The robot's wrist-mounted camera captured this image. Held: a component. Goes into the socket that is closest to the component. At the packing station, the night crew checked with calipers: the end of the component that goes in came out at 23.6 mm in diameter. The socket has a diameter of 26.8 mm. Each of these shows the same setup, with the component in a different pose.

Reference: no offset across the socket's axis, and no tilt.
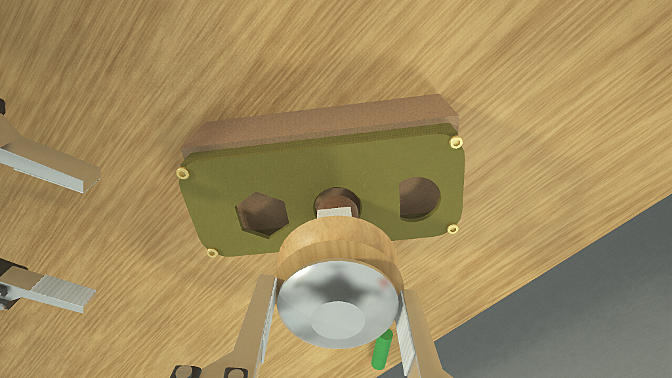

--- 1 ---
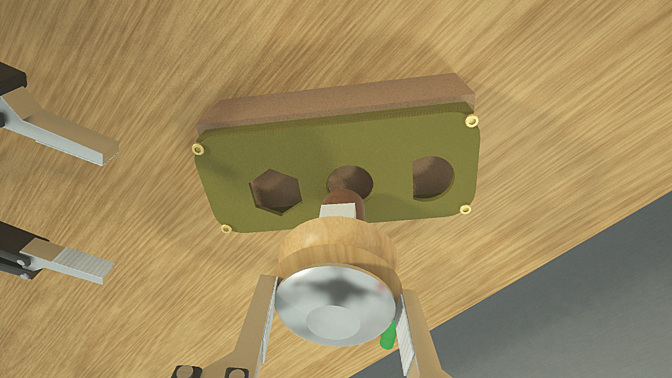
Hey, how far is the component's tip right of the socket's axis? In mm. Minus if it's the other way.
-3.8
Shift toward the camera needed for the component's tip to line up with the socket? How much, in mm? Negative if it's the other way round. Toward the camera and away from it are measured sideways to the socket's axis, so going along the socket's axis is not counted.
5.0
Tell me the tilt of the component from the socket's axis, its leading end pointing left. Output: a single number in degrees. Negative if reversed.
-2

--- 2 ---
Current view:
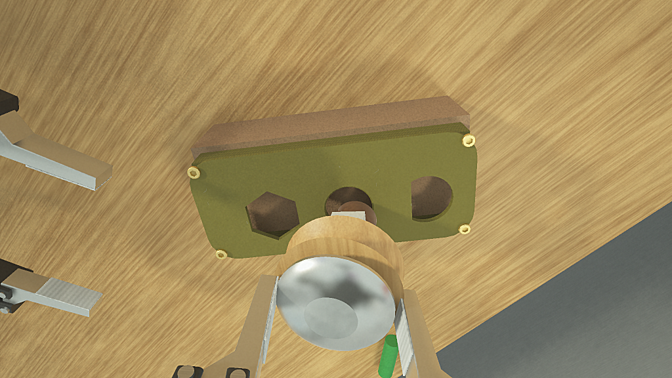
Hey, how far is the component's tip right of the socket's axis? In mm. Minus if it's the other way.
3.6
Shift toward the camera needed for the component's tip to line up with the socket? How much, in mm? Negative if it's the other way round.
4.7
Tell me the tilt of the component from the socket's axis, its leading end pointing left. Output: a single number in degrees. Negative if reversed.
-10

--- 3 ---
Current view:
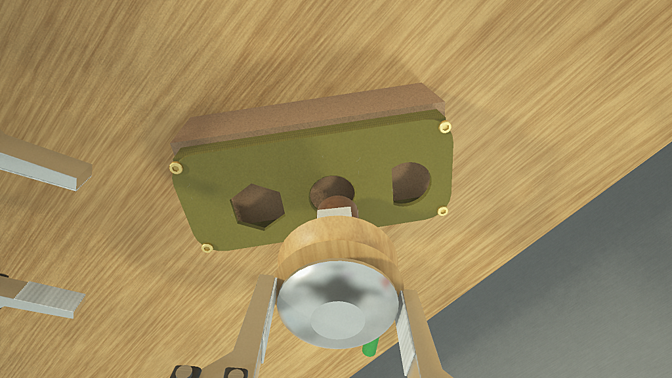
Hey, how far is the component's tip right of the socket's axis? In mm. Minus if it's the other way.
1.3
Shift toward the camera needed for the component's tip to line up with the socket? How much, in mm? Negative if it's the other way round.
4.0
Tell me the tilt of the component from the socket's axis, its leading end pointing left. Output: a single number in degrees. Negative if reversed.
-5

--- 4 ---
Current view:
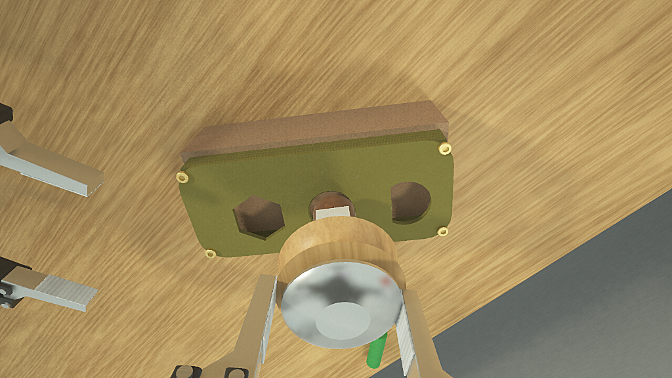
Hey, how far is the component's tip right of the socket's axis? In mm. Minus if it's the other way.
1.4
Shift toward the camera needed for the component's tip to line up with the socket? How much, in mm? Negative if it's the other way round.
-6.3
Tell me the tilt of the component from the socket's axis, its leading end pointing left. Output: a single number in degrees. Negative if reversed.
3
